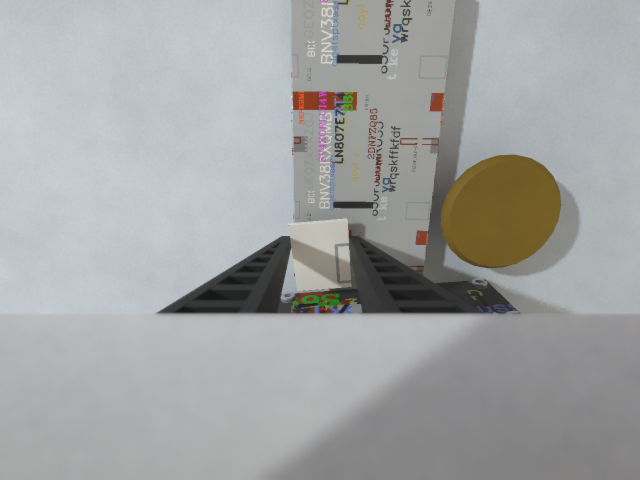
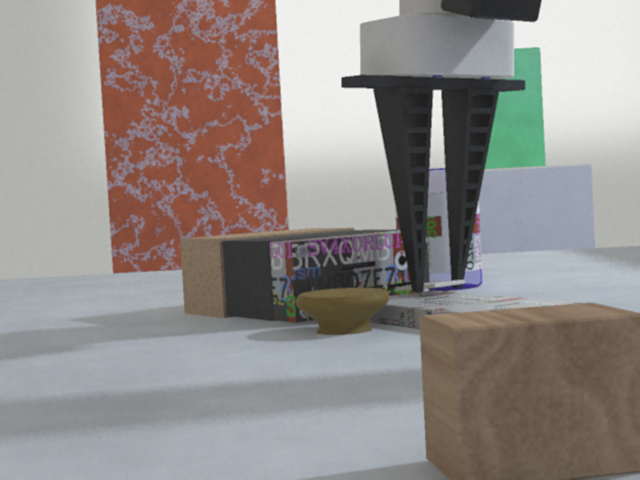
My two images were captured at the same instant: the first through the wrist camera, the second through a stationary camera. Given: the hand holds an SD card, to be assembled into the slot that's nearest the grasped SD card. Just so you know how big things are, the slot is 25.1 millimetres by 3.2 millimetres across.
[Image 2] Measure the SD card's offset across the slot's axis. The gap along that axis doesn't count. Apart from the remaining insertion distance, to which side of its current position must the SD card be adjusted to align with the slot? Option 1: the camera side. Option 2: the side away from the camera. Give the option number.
2
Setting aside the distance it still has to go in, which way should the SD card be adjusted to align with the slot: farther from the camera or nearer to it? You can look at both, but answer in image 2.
Farther
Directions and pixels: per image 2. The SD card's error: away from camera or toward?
Toward the camera.
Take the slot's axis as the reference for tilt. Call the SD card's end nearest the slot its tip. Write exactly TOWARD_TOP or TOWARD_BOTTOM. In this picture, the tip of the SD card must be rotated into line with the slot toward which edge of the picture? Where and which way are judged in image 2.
TOWARD_TOP
